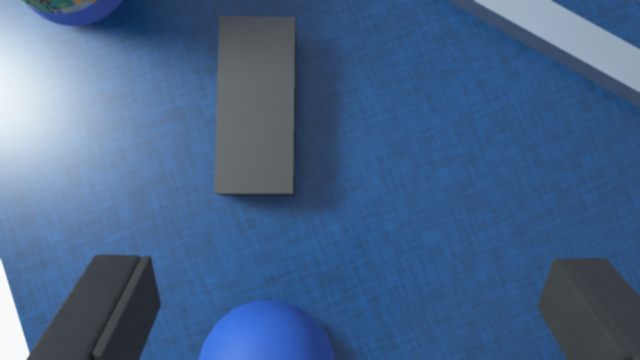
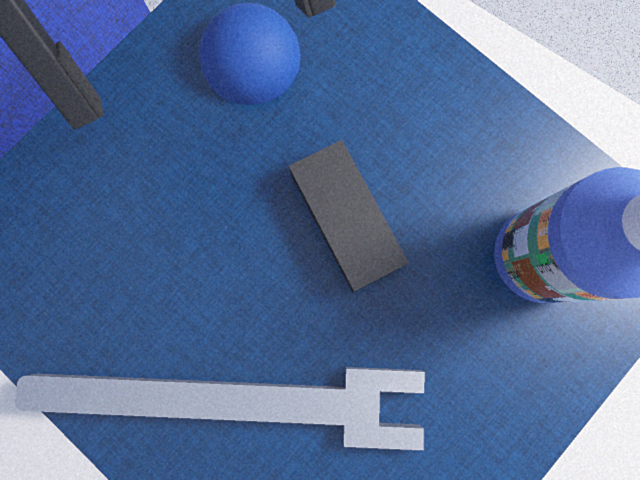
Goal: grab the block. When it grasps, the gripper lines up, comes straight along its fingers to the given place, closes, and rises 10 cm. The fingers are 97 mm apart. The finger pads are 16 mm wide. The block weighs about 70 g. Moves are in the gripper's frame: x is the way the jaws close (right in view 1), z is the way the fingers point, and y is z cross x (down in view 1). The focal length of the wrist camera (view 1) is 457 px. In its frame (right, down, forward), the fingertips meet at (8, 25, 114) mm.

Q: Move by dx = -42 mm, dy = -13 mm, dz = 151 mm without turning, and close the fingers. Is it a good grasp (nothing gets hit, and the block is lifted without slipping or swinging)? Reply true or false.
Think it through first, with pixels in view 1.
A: Open fingertips: (159, 61) and (345, 64)
Their height above the table: 14 mm
Way in: clear.
The fingers overlap it by 16 mm from their tips.
Width at the pads: 38 mm
Once gripped, the pads press on it head-on.
Weight: about 70 g
Center of mass: (258, 108)
The pads can hold that.
Answer: true
